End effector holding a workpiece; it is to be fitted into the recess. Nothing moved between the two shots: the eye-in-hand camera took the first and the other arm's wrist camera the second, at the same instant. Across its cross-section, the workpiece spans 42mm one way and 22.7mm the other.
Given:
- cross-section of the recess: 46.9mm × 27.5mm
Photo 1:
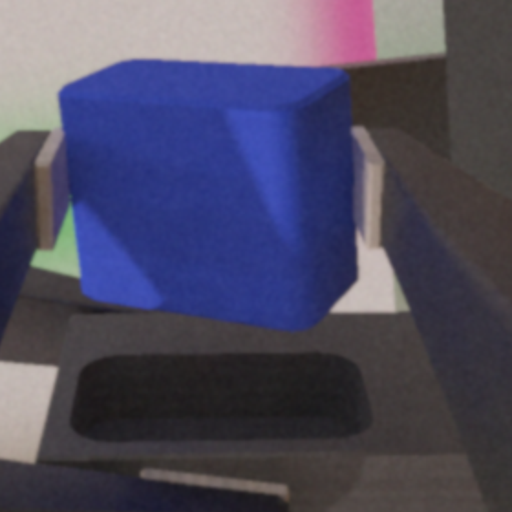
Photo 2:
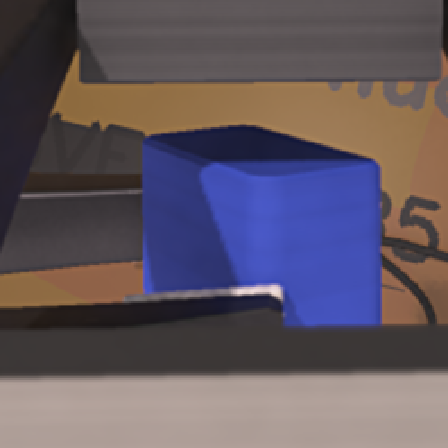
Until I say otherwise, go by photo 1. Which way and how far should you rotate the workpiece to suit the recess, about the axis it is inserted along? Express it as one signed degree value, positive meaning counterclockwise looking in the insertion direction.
+30°

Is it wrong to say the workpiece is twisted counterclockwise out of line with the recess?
Yes

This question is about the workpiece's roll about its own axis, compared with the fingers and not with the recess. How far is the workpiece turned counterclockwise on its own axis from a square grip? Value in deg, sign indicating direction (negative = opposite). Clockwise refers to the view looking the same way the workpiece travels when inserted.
-30

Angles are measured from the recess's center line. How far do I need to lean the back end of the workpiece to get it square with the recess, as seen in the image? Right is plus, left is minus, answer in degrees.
5°

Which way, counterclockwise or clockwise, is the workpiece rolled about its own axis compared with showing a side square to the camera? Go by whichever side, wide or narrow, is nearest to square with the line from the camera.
clockwise

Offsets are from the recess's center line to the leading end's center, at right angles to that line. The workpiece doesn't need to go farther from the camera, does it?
No, it doesn't.

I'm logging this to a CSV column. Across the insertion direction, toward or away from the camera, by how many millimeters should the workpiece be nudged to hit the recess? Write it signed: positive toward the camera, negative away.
5.3
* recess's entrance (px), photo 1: (221, 393)
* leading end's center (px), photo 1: (220, 287)
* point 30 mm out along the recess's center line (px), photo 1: (222, 218)
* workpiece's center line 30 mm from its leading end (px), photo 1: (204, 108)
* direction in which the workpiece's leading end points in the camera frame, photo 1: [0.07, 0.95, 0.30]
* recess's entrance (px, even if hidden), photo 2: (219, 46)
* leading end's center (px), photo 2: (253, 147)
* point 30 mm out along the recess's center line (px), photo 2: (220, 232)
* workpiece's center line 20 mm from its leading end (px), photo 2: (255, 274)
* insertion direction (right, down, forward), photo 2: [0.00, -0.99, -0.11]
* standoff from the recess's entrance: 16.2 mm
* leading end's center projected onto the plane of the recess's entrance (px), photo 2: (253, 46)
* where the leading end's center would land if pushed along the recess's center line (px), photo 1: (219, 377)

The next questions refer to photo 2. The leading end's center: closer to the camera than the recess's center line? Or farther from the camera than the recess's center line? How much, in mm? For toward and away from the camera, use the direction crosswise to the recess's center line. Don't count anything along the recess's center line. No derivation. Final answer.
closer, 0.3 mm
